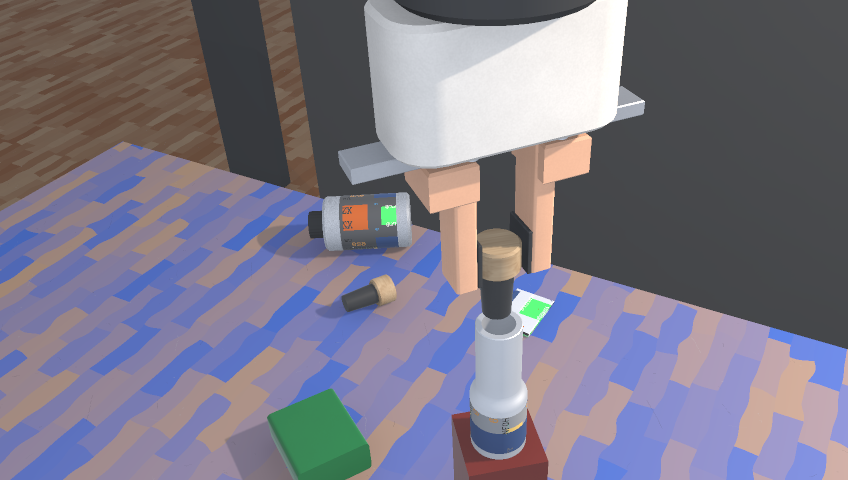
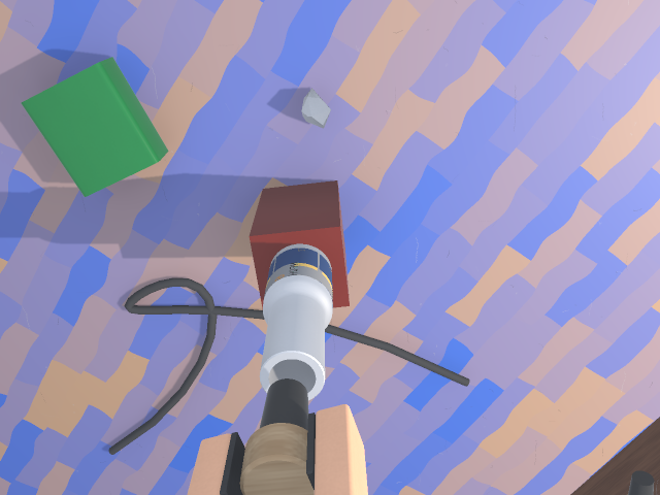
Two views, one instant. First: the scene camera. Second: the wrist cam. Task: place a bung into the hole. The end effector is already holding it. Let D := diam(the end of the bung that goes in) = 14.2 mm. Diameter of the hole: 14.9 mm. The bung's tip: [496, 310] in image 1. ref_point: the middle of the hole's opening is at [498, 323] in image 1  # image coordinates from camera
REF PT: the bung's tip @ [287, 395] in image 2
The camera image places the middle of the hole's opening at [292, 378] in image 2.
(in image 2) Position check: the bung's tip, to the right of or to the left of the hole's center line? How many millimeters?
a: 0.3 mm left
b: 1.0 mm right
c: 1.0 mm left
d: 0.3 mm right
c

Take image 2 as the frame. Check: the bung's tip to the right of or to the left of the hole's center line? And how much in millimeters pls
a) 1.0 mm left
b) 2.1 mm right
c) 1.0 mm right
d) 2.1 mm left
a
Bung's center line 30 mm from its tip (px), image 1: [496, 252]
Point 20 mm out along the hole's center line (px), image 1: [499, 286]
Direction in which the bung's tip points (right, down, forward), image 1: [0.05, 0.81, 0.58]
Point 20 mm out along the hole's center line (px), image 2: [288, 422]
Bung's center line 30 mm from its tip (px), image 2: [281, 470]
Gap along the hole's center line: 7.8 mm
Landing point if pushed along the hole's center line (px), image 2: [289, 379]
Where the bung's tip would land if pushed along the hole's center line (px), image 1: [496, 323]

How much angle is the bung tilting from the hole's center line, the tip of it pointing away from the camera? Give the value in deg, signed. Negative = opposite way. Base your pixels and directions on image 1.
0
